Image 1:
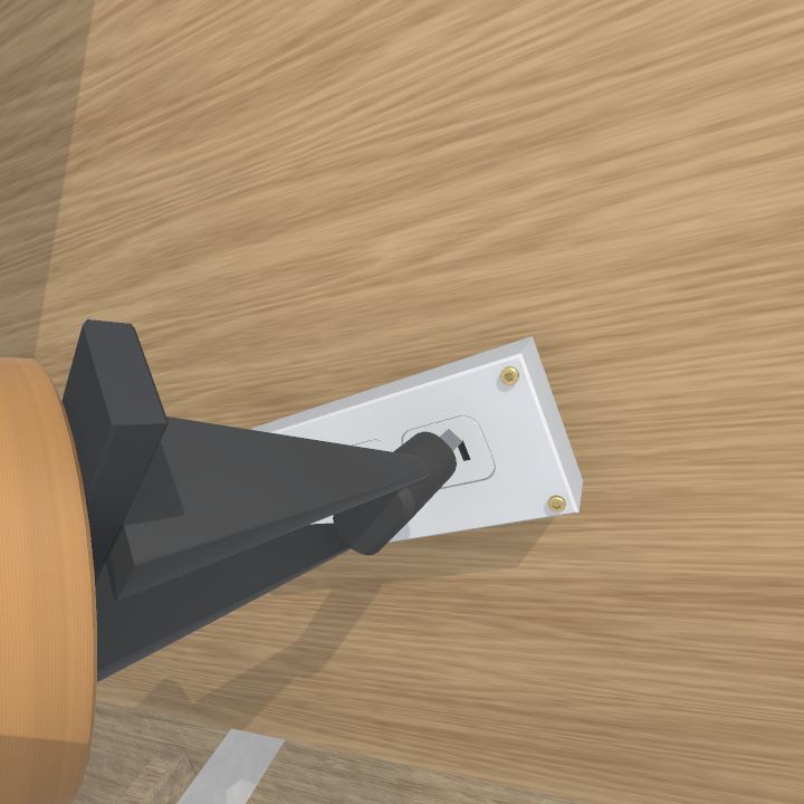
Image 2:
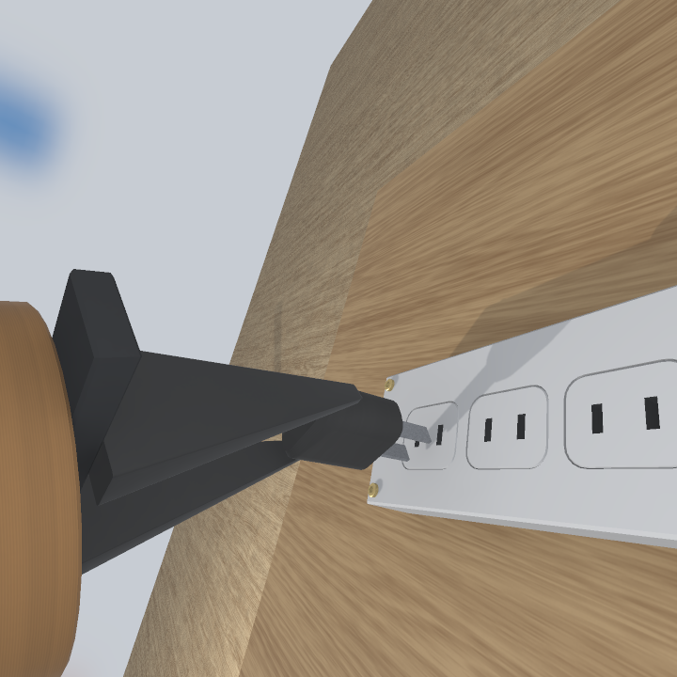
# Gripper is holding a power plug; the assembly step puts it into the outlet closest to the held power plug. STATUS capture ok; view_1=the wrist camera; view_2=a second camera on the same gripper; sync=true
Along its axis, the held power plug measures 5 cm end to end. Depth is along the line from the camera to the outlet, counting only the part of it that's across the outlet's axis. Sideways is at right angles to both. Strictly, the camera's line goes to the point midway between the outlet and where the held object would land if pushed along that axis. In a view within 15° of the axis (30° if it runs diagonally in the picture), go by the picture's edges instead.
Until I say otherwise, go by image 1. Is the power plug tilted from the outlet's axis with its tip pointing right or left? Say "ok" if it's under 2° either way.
Right
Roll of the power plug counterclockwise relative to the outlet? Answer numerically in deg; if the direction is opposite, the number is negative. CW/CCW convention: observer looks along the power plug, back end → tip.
30
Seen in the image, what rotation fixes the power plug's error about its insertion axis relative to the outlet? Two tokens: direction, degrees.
clockwise 30
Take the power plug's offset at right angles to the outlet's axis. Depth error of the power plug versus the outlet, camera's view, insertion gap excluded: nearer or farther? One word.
nearer
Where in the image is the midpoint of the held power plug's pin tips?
(443, 447)
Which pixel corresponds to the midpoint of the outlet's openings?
(446, 454)
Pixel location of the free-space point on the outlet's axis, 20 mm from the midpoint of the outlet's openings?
(428, 481)
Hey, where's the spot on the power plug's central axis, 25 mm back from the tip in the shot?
(410, 477)
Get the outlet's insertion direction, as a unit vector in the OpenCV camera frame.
[0.36, -0.36, 0.86]
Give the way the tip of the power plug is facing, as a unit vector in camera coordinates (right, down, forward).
[0.46, -0.31, 0.84]
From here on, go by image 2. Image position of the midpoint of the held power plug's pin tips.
(417, 444)
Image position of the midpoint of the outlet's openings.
(428, 436)
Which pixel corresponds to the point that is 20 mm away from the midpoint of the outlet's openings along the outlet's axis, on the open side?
(385, 422)
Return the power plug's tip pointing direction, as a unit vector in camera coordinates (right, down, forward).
[0.82, 0.28, 0.50]
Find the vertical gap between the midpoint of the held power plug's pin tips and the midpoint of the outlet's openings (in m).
0.003 m
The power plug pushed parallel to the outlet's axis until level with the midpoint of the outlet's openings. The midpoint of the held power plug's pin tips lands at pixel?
(424, 446)
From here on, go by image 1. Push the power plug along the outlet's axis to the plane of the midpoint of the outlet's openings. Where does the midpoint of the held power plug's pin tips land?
(446, 443)
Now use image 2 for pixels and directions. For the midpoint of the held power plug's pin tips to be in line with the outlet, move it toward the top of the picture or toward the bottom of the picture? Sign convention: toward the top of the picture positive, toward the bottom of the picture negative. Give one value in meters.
0.004
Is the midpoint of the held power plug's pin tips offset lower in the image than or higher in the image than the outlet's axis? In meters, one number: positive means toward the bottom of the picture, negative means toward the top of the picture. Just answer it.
0.004
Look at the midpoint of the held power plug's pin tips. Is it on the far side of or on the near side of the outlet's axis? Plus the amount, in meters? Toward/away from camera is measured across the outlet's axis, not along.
Far side, 0.001 m
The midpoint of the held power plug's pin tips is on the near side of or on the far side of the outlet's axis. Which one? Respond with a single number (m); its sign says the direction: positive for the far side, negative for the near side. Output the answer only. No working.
0.001
